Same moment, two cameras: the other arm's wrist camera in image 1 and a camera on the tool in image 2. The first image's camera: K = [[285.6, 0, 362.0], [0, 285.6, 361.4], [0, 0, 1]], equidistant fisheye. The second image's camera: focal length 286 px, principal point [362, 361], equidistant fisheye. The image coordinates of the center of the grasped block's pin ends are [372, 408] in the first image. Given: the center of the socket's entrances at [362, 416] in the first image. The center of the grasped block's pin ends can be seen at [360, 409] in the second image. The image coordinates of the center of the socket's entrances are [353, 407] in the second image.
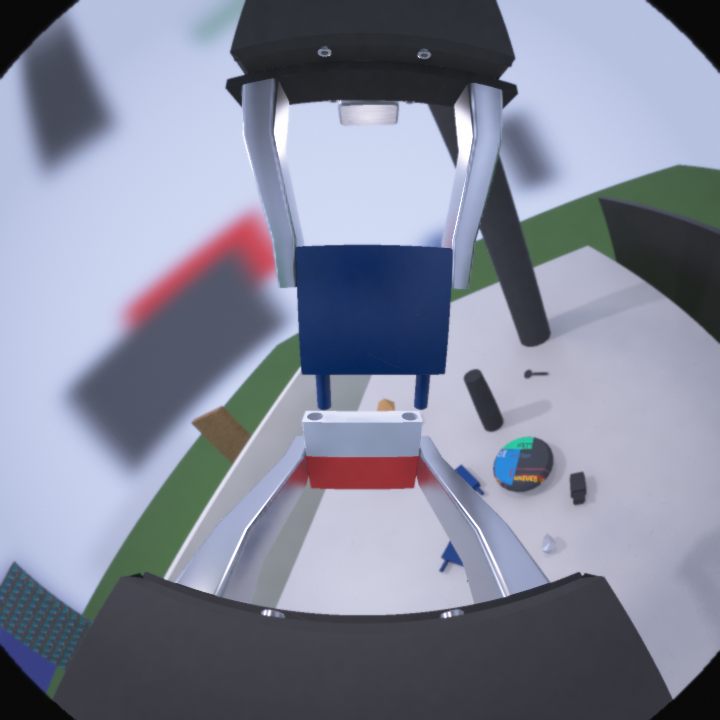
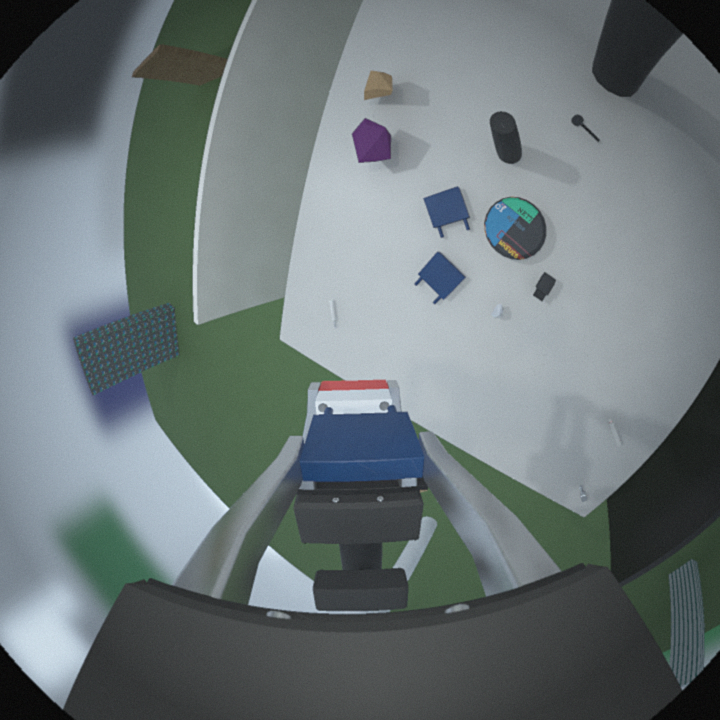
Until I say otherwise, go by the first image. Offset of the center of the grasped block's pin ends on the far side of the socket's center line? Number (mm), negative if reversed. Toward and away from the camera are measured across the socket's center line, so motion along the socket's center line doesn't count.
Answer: 0.2
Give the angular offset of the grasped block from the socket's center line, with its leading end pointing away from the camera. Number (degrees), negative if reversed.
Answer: -0.5
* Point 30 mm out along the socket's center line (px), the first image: [362, 344]
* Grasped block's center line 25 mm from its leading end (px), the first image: [373, 347]
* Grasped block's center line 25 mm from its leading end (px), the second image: [361, 429]
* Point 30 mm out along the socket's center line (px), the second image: [353, 431]
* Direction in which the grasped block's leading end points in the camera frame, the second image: [-0.02, -0.28, 0.96]
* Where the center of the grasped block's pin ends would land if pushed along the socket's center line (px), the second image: [360, 406]
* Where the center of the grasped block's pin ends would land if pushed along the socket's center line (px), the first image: [372, 416]
